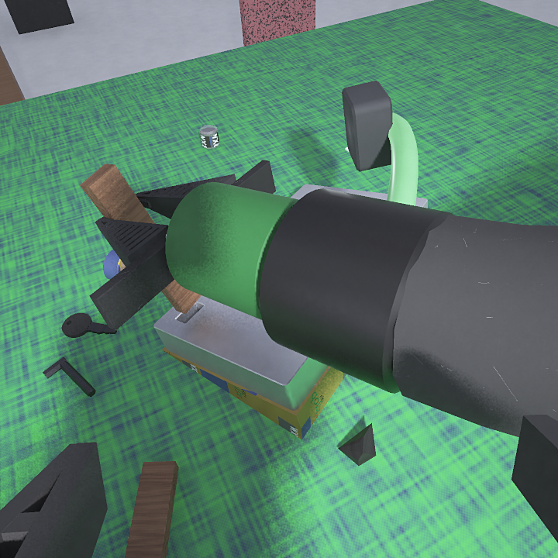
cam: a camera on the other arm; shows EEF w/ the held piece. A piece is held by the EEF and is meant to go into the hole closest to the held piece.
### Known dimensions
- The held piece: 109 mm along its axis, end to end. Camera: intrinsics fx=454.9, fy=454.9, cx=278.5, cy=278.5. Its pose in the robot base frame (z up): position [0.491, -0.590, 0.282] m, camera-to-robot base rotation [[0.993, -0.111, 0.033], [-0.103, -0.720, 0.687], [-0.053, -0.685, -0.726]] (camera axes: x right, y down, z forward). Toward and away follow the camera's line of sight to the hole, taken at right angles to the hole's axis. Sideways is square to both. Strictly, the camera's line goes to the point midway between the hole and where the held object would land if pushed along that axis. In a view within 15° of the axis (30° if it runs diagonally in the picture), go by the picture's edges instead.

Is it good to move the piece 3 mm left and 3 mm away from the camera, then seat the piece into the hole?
No. Swing the piece's rear end 7° right and 2° away from the camera, pivoting on its tip. Then make that move, and push it straight in.
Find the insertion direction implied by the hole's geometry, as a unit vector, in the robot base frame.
[0.17, -0.15, -0.97]
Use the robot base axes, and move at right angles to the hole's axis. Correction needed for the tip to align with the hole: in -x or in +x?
-x
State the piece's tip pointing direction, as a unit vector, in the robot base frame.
[0.28, -0.06, -0.96]
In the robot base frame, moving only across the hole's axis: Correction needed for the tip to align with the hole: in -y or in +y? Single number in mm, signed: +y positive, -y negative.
2
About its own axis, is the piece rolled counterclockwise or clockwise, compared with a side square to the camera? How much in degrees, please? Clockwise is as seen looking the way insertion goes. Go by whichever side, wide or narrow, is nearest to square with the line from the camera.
Counterclockwise, 23°
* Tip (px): (189, 301)
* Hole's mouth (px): (189, 311)
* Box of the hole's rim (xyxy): [175, 301, 204, 323]
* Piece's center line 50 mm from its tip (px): (153, 251)
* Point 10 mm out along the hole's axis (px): (184, 301)
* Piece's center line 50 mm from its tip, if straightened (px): (161, 245)
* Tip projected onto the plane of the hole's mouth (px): (194, 312)
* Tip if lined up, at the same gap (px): (184, 301)
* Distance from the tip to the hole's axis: 5 mm
